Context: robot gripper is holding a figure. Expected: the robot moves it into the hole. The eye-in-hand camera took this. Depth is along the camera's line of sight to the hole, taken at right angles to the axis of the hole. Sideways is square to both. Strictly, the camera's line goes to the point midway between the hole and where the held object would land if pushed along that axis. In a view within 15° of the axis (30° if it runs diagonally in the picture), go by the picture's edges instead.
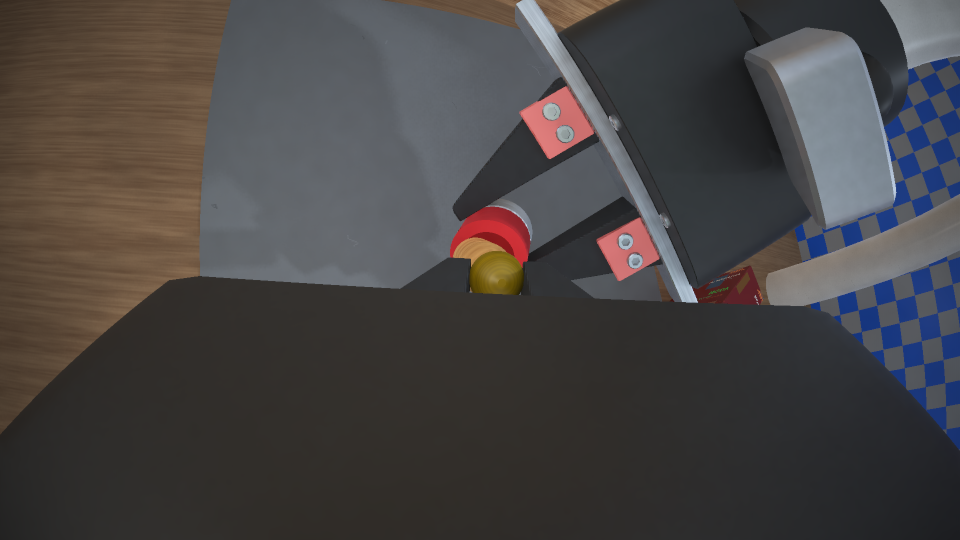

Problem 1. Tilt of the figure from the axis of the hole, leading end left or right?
left

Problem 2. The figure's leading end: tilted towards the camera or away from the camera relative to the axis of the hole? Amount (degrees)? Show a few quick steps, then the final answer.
Leading end at (475, 259)
30 mm back along its center line: (491, 274)
If it were straight, that would be at (451, 310)
The difference has a component of 42.2 px towards the camera
At about 3.39 px/mm, that's 42.2 / 3.39 = 12.4 mm
Its rear end leans asin(12.4 / 30) = 24° that way, so its leading end points away from the camera
Answer: 24° away

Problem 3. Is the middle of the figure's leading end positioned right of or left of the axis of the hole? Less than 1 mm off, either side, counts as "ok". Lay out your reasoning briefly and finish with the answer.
Leading end at (475, 259), hole at (488, 256)
Gap along the axis ≈ 3.1 mm
Pushed straight in, it lands at (476, 255)
Its miss has a component of 10.6 px left
Scale that way ≈ 3.11 px/mm
Offset = 10.6 / 3.11 = 3.4 mm
Answer: left
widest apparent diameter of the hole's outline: 53 px
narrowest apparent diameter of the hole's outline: 47 px
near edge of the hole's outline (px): (497, 234)
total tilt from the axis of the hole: 27°
